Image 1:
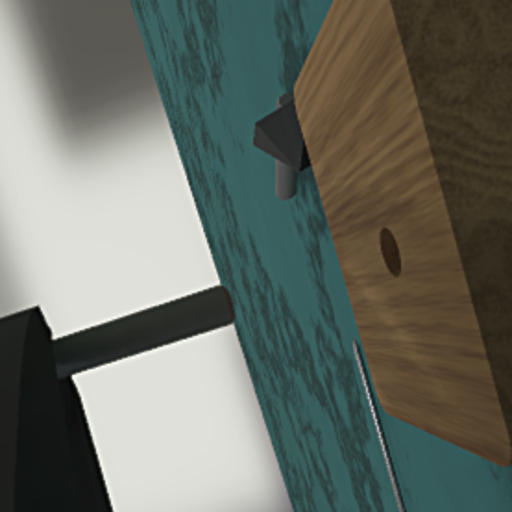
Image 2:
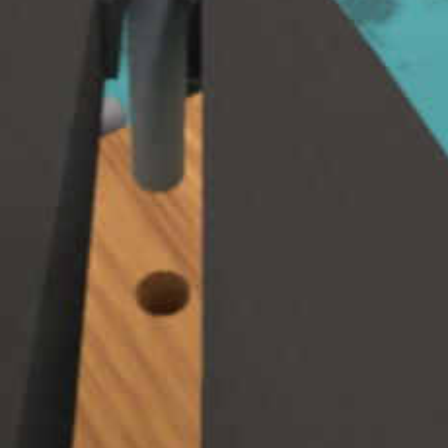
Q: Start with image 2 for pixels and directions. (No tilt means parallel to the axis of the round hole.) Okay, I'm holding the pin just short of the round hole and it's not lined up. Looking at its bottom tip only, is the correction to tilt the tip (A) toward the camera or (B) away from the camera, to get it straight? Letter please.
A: A
